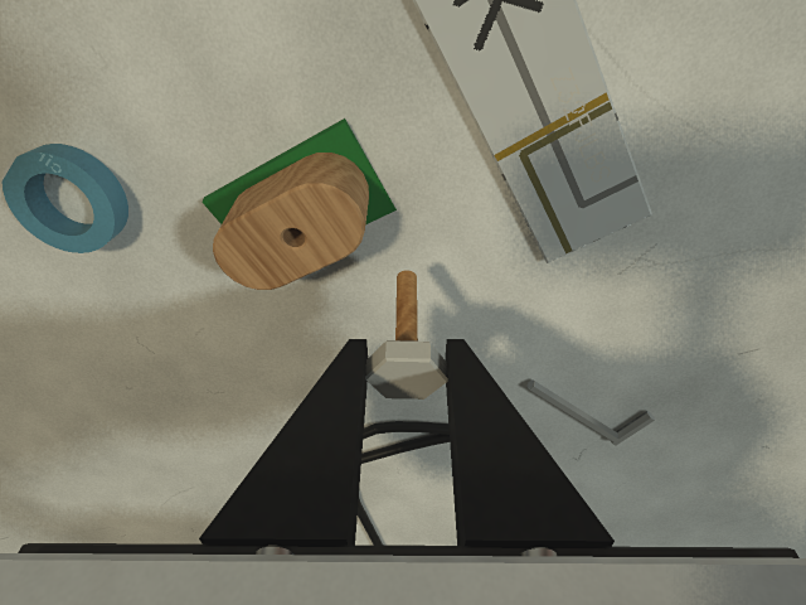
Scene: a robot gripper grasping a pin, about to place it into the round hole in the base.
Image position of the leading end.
(406,276)
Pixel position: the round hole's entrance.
(293,239)
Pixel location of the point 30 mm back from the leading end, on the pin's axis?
(406,378)
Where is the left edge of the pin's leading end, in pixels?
(397,275)
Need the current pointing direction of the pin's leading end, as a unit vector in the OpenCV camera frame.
[0.01, -0.76, 0.65]
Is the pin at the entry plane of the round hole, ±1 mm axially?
Yes
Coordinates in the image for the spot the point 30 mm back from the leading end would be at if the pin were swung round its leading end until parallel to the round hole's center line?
(407,362)
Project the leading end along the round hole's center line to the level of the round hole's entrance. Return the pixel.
(406,275)
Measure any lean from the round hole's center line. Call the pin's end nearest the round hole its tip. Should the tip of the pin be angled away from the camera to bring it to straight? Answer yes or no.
yes
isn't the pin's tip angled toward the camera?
yes
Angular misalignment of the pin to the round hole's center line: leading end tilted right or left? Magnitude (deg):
Left, 2 degrees
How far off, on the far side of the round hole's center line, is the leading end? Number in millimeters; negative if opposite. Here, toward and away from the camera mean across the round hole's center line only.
5.3
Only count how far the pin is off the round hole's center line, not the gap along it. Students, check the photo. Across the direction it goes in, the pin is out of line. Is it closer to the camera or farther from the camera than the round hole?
Farther
